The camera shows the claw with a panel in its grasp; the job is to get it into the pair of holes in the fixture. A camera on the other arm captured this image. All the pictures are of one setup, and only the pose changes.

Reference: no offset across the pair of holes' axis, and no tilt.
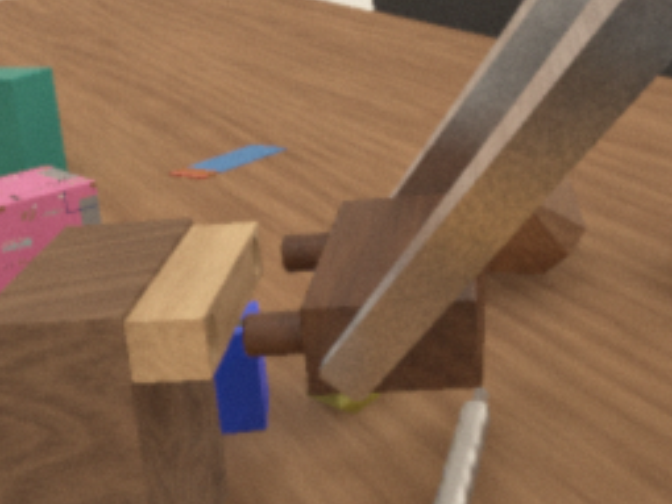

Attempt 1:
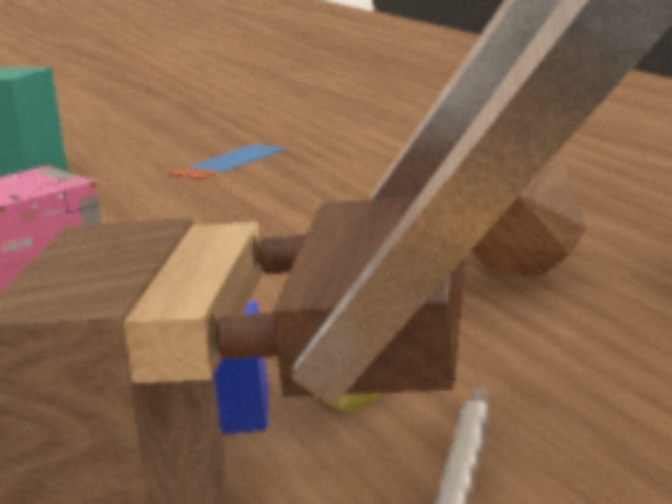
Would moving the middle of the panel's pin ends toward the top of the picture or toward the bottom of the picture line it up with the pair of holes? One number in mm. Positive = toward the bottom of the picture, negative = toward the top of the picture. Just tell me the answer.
-0.1
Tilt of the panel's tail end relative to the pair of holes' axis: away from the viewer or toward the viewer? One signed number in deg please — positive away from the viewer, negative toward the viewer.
0
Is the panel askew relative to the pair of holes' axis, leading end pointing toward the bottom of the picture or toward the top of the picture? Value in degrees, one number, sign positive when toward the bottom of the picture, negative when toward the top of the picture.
0
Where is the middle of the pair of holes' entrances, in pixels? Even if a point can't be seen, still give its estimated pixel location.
(236, 293)

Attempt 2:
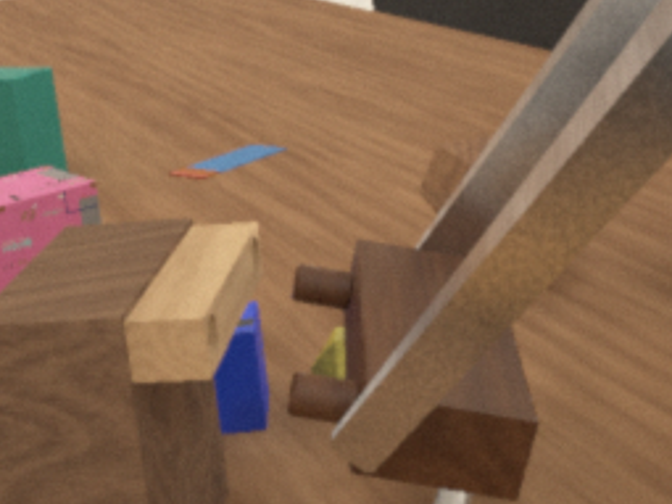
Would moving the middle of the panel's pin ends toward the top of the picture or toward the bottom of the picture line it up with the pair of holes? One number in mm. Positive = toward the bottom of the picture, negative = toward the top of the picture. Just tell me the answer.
-7.9
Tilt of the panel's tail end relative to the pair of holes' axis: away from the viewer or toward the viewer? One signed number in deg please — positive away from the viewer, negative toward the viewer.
14
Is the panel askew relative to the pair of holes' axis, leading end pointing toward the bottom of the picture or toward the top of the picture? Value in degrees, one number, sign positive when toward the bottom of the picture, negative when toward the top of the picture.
-13
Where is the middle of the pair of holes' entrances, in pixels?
(236, 293)

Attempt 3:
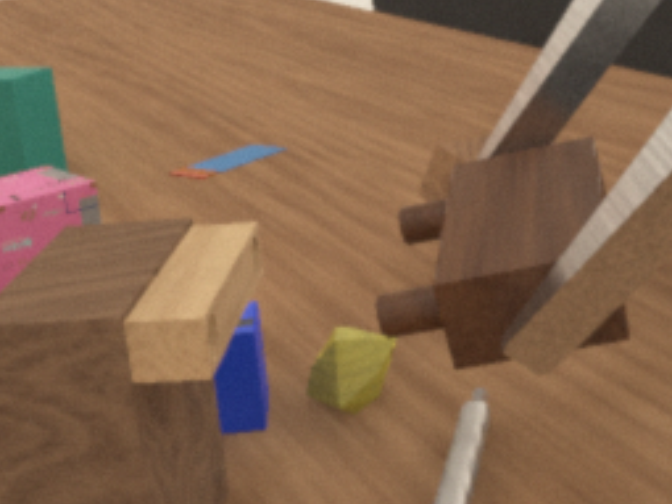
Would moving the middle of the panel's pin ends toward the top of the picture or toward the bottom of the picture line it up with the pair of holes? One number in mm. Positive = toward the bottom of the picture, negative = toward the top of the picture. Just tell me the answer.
2.8
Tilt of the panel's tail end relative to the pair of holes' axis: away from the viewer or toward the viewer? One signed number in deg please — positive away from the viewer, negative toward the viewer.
-4
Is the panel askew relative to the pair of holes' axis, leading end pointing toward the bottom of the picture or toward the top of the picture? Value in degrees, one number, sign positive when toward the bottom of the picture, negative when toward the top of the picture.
7
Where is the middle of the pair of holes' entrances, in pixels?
(236, 293)
